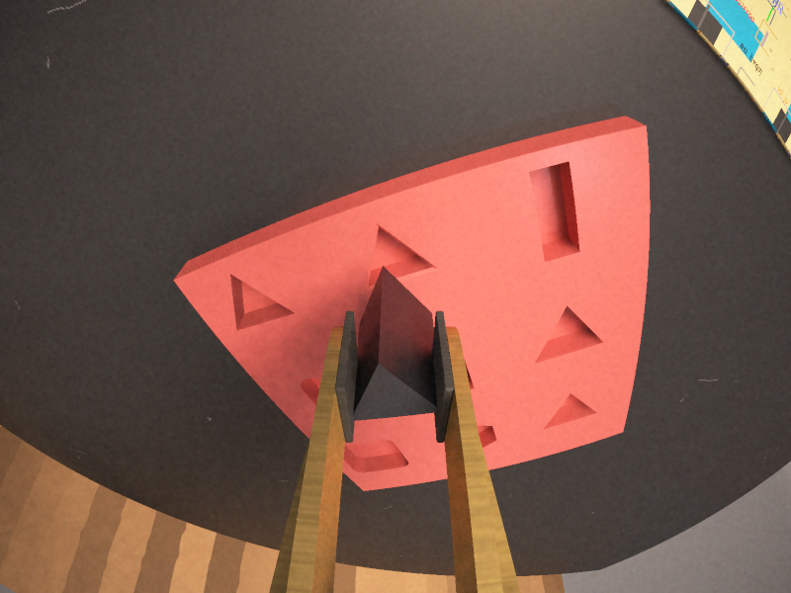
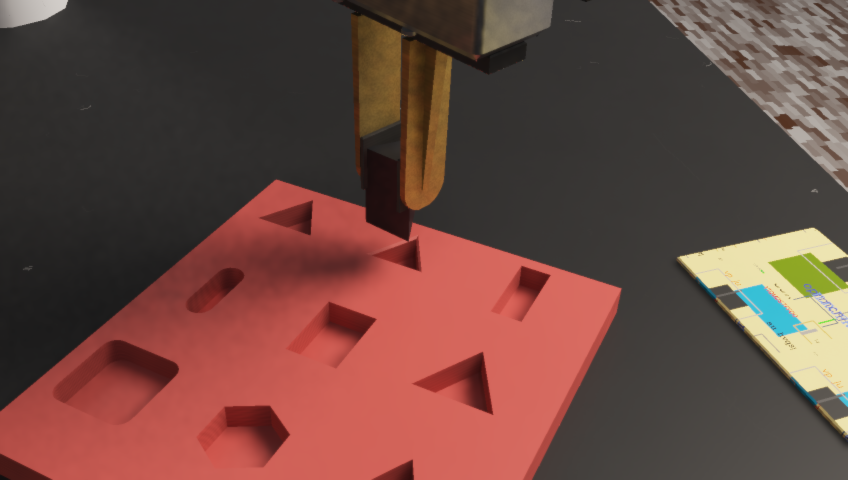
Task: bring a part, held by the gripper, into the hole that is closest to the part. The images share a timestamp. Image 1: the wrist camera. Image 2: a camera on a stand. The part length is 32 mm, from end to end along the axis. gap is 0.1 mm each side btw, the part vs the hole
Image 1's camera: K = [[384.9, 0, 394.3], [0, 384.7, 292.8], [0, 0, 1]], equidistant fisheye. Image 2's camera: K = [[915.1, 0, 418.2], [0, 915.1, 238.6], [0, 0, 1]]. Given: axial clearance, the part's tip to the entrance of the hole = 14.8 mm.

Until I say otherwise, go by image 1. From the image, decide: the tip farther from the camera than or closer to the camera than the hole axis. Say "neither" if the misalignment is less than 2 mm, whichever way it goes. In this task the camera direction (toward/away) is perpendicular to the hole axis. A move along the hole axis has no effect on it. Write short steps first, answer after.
Image 1: tip at [391, 301], hole at [393, 262]
Image 2: tip at [396, 224], hole at [402, 253]
Let g be the gap along the axis, d the offset away from image 1's camera, and s the offset to the right in image 1
s ≈ -0.4 mm
In image 1 it looks 10.4 mm out along the axis: 0.54 g + 0.84 d = 10.4
In image 2 it looks 10.8 mm out along the axis: 0.79 g - 0.41 d - 0.45 s = 10.8
Solving: g = 14.9 mm, d = 2.8 mm
So: farther
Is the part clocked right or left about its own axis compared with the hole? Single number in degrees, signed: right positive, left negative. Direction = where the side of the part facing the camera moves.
10
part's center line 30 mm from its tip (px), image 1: [390, 391]
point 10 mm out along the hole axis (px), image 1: [393, 282]
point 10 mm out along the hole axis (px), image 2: [402, 232]
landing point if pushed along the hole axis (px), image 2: [396, 255]
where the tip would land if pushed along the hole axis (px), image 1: [391, 270]
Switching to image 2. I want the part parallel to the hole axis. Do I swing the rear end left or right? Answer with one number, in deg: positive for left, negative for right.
0
